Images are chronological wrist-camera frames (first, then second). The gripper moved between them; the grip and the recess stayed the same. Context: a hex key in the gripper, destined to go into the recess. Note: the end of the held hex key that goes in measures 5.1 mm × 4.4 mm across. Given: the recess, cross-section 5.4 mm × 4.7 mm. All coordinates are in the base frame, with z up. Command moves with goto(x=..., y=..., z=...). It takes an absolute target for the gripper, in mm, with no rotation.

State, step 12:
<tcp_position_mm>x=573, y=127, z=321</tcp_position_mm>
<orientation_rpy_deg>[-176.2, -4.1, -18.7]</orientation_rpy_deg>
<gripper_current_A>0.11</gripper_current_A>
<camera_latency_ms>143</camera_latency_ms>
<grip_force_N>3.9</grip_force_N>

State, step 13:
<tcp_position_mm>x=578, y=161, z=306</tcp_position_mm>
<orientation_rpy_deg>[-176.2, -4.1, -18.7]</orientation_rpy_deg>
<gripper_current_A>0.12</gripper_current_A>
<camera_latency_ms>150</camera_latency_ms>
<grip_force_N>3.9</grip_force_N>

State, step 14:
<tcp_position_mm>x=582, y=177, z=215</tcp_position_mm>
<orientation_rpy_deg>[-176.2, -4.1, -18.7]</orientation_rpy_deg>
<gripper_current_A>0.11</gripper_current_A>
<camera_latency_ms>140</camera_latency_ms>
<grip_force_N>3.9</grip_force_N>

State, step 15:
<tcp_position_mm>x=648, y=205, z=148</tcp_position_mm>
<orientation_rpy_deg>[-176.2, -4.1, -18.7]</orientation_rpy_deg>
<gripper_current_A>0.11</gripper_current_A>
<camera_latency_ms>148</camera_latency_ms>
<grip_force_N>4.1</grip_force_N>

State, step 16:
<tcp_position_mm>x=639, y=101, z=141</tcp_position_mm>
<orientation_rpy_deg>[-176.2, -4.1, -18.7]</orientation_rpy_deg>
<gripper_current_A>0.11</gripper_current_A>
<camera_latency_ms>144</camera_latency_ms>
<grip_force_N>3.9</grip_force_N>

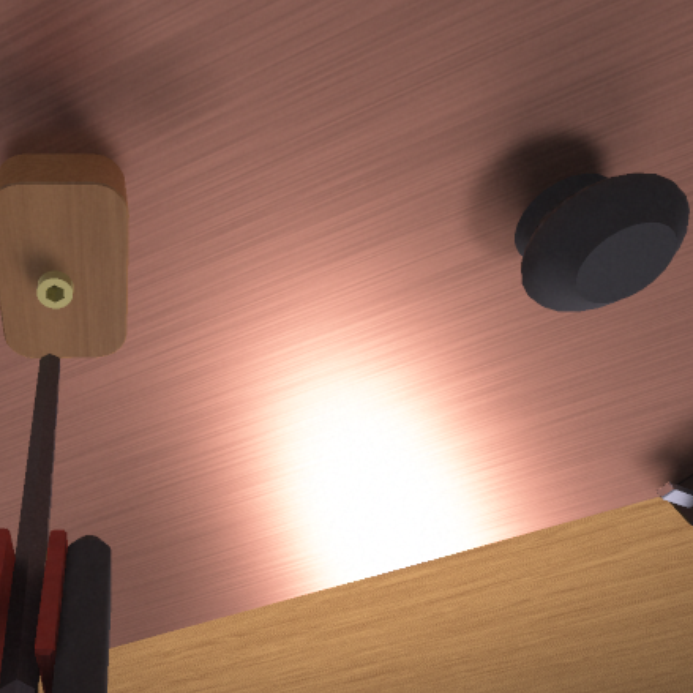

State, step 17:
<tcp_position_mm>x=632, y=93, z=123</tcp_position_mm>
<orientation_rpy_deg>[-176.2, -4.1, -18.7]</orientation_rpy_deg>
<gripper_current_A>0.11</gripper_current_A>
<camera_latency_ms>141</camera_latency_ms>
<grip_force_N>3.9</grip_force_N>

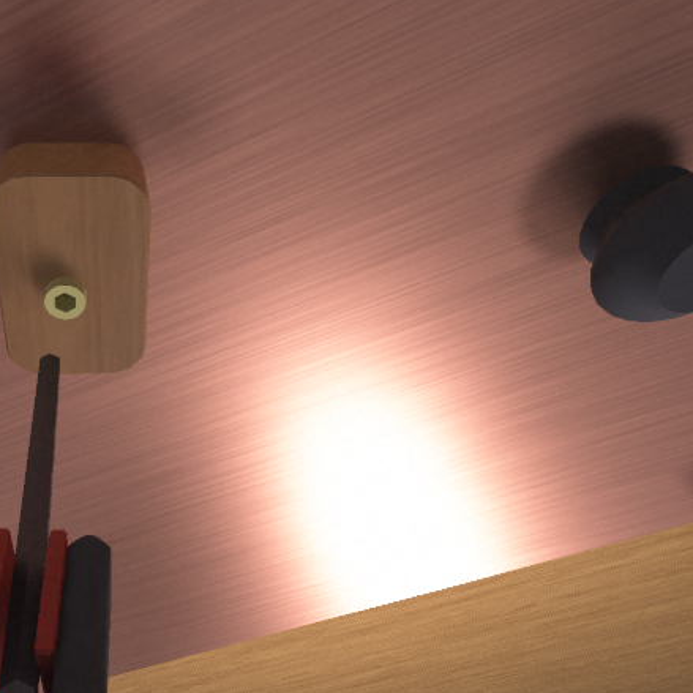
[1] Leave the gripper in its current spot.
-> goto(x=632, y=93, z=123)
